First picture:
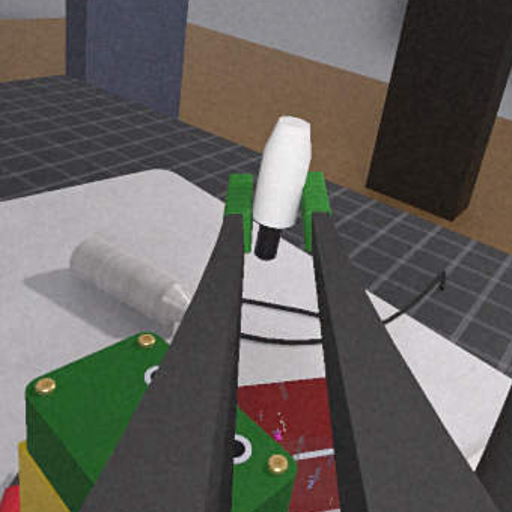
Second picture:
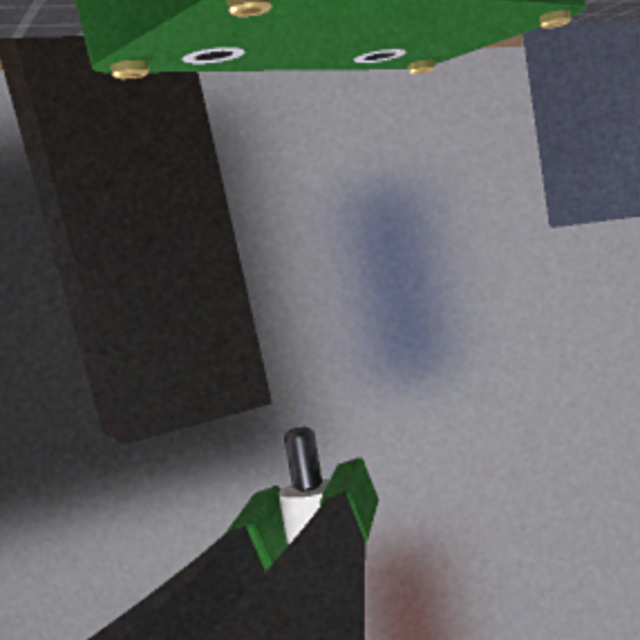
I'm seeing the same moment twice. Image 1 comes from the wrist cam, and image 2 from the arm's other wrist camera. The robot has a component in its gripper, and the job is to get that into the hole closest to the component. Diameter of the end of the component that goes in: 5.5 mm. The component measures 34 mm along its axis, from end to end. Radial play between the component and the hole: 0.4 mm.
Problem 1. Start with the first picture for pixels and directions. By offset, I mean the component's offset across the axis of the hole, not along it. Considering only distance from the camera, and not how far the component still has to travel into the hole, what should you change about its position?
Move it closer to the camera

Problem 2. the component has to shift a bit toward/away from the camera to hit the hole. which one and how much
toward, 0.9 mm

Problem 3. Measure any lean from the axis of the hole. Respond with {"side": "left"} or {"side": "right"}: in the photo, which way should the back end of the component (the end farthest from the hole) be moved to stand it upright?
{"side": "left"}

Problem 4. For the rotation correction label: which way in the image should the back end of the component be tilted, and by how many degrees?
Left, 2.9°
